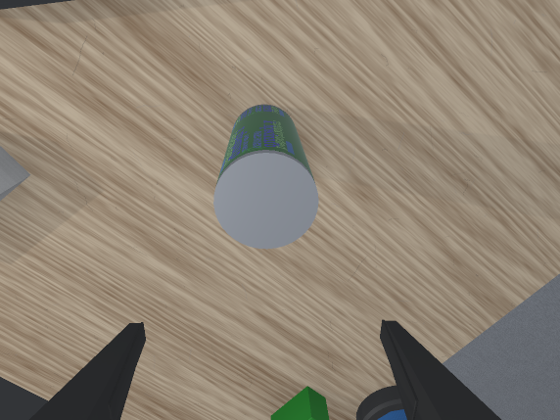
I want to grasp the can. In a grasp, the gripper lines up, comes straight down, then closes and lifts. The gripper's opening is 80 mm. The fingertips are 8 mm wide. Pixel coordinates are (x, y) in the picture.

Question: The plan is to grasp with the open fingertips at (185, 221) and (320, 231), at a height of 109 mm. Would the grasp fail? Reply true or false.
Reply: true
